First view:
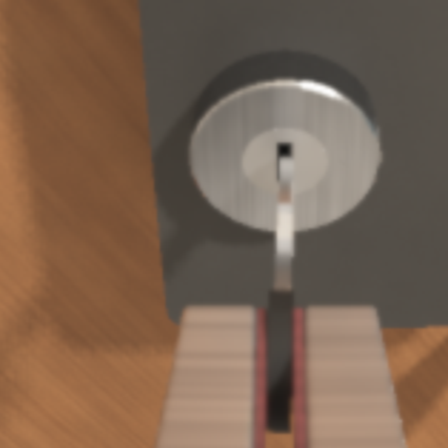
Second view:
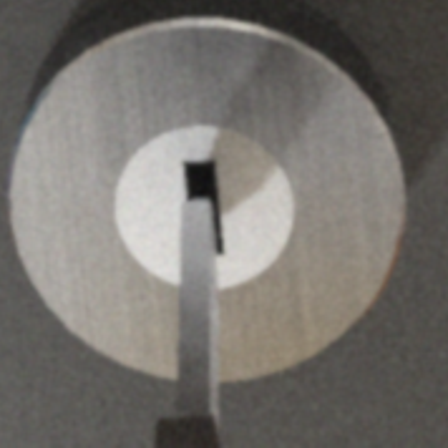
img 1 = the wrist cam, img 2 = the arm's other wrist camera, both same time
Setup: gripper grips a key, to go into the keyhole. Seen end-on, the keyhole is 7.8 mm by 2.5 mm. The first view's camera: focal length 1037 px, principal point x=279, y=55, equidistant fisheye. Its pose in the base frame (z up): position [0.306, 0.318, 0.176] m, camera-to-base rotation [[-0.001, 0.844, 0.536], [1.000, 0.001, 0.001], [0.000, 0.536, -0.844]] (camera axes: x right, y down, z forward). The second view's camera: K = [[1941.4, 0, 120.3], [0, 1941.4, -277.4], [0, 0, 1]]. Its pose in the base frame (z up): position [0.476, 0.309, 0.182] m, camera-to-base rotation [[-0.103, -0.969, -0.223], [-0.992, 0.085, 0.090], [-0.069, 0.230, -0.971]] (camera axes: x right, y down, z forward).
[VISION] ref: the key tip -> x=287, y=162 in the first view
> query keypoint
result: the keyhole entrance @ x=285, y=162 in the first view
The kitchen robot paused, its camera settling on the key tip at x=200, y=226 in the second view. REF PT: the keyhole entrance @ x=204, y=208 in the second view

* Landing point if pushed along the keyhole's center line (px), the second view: x=200, y=218
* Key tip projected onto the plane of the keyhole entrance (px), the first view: x=287, y=158
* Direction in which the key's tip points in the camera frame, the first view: [0.03, -0.53, 0.85]
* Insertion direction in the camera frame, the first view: [0.00, -0.54, 0.84]

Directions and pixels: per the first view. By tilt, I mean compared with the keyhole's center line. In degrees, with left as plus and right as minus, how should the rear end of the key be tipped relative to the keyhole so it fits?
-1.5°

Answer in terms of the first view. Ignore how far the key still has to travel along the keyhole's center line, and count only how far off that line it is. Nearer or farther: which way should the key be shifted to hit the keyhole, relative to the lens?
Farther

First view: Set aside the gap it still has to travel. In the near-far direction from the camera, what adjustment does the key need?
Move it farther from the camera.

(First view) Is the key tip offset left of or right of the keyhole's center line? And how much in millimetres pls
Right, 0.4 mm
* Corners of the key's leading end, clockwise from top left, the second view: x=184, y=214, x=212, y=211, x=215, y=238, x=187, y=241
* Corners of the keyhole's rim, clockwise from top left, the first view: x=277, y=142, x=293, y=142, x=292, y=181, x=277, y=181
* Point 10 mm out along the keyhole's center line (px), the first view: x=285, y=203

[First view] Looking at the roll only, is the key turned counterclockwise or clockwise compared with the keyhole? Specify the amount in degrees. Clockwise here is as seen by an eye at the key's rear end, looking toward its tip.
Counterclockwise, 0.1°

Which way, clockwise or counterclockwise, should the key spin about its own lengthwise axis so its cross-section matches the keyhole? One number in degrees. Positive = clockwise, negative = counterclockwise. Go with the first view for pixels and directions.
0.1
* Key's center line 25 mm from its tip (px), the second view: x=199, y=423

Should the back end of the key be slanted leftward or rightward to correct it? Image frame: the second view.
It should be slanted leftward.

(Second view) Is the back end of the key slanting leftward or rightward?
It slants rightward.
